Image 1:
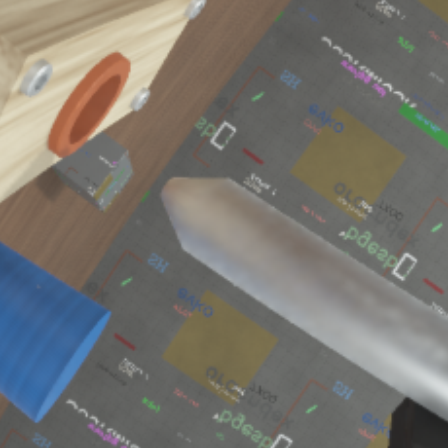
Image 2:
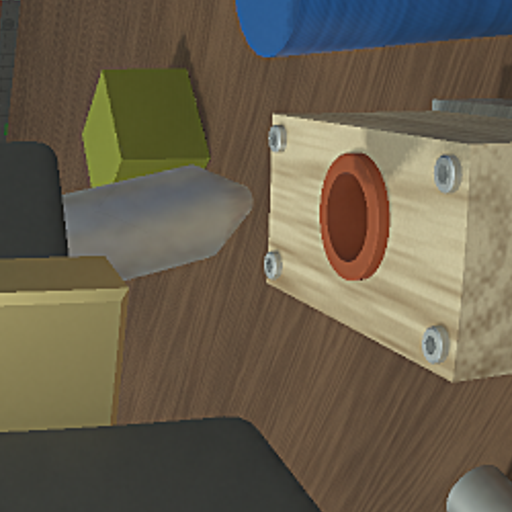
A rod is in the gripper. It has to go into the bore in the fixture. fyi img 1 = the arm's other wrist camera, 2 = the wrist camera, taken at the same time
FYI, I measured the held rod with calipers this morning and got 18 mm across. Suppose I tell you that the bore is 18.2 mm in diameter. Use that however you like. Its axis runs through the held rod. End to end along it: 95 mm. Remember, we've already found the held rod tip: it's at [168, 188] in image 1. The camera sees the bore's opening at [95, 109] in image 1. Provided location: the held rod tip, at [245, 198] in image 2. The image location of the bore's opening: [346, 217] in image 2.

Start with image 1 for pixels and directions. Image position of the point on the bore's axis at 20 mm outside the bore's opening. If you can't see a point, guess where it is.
[167, 163]
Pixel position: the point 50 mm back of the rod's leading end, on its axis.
[362, 316]
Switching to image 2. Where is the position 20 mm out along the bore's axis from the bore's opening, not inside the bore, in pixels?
[258, 221]
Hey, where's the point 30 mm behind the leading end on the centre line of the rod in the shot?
[111, 233]
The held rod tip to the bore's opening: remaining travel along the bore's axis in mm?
23.1 mm
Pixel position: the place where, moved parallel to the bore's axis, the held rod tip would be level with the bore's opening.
[348, 194]
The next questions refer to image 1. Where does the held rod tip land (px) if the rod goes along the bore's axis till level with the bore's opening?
[85, 126]
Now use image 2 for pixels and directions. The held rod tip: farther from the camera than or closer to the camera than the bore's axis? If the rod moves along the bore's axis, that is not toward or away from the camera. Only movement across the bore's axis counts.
Closer
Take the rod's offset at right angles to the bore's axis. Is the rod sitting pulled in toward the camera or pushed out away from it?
Pulled in toward the camera, 1.0 mm.
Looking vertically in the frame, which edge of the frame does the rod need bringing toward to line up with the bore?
The bottom edge
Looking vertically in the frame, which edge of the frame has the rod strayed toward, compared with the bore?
The top edge
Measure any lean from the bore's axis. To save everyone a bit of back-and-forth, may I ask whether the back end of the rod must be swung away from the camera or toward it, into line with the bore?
Away
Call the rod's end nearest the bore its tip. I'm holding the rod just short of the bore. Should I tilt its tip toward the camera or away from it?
Toward the camera.
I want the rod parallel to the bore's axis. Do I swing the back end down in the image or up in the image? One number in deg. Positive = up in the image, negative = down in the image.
11
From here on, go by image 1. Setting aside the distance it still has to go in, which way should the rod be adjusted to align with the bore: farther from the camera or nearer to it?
Nearer
